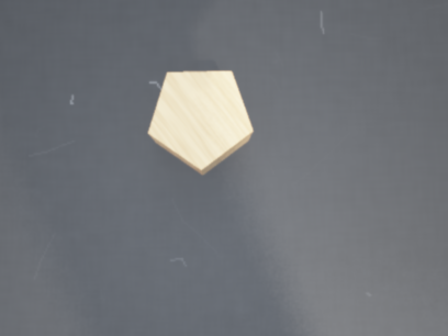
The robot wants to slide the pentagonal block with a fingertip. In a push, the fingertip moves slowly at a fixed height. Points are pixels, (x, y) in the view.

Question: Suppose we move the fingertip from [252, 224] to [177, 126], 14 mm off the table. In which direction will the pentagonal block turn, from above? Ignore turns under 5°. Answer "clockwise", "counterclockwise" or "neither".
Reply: clockwise
